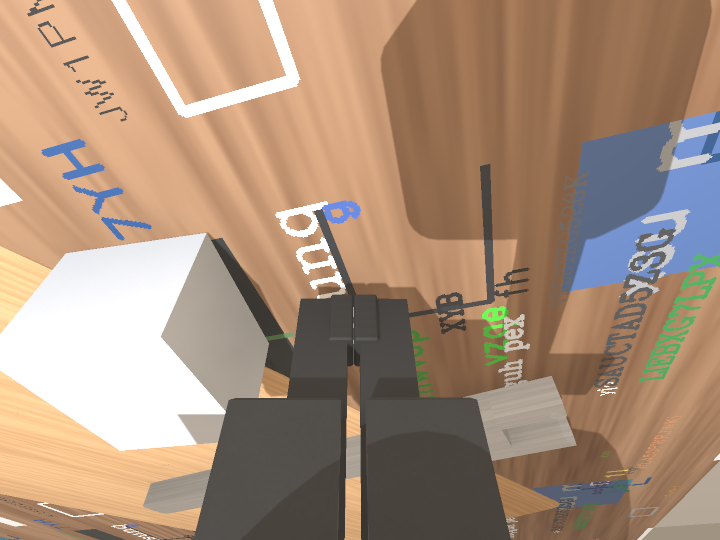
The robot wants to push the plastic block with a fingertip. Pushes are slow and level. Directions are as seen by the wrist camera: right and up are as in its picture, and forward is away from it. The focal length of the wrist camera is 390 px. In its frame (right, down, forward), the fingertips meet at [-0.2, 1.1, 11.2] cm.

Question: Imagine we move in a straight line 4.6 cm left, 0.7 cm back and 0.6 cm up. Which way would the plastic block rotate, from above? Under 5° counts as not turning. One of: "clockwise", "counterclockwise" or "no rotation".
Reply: counterclockwise

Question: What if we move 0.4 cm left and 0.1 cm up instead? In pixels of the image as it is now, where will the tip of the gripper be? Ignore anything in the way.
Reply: [341, 305]
